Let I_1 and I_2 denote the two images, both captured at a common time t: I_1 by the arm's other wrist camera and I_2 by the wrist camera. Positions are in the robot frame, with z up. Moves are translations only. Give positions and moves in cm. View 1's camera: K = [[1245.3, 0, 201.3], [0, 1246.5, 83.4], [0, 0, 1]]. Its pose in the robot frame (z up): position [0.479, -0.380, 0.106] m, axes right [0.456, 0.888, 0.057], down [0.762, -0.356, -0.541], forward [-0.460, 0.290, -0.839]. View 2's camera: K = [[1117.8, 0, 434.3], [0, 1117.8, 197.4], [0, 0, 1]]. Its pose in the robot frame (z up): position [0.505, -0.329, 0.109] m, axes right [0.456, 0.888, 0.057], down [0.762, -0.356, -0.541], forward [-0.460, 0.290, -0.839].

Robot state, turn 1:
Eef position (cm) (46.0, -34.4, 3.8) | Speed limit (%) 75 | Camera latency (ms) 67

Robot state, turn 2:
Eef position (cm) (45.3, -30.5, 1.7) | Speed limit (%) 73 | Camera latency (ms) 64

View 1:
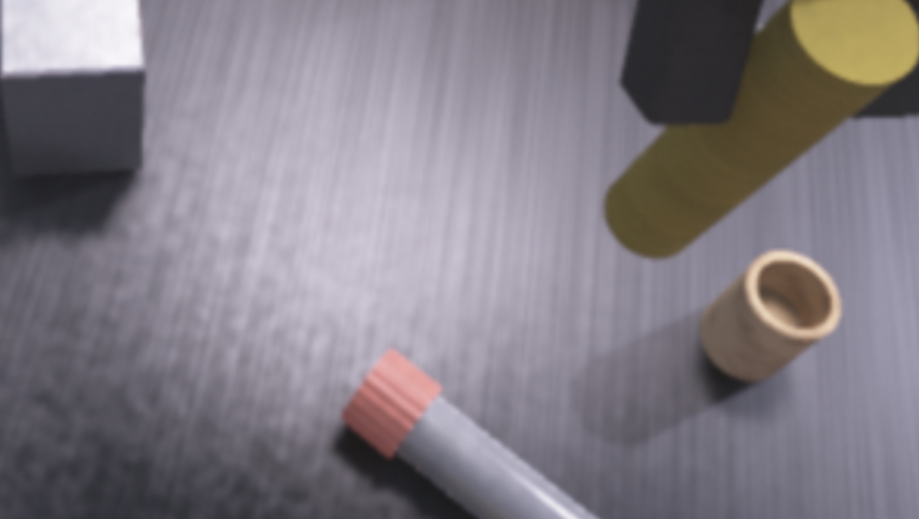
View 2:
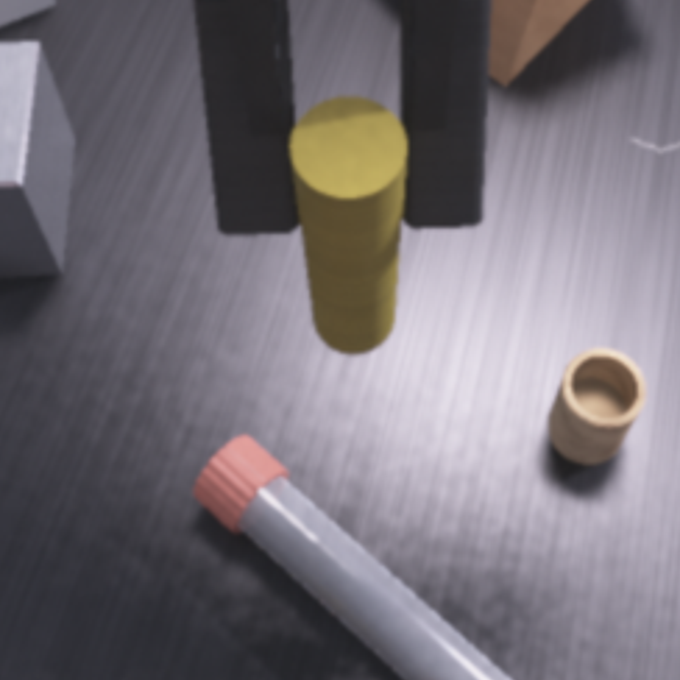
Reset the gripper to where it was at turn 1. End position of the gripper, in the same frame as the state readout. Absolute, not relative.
(46.0, -34.4, 3.8)

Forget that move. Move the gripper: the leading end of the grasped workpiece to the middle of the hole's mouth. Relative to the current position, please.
(0.8, 3.9, -4.3)
